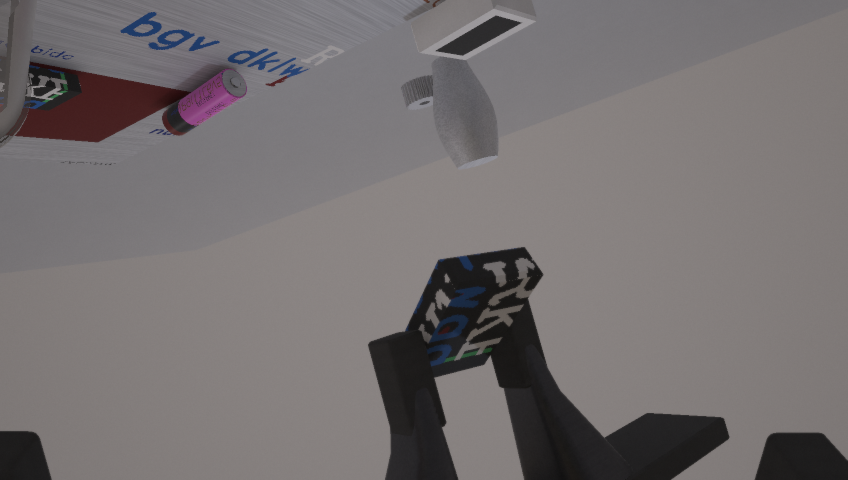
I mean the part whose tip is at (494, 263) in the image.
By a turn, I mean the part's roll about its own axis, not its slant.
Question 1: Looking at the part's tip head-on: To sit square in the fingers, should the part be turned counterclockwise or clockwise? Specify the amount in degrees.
7 deg counterclockwise
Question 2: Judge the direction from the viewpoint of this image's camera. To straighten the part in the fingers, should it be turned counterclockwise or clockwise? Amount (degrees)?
7 deg counterclockwise
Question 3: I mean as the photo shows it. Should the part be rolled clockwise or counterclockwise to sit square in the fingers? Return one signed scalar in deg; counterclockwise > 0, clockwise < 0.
+7
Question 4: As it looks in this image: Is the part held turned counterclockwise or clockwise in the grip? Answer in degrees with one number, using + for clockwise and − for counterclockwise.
+7
